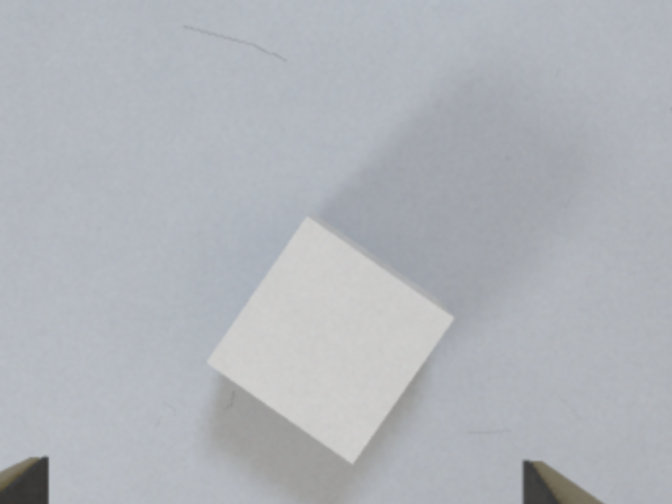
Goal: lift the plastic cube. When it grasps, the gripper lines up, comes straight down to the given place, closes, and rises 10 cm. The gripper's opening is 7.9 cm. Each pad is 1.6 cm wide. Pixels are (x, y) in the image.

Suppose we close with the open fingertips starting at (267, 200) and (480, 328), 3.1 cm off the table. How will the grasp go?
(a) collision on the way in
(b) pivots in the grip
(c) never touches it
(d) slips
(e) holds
e
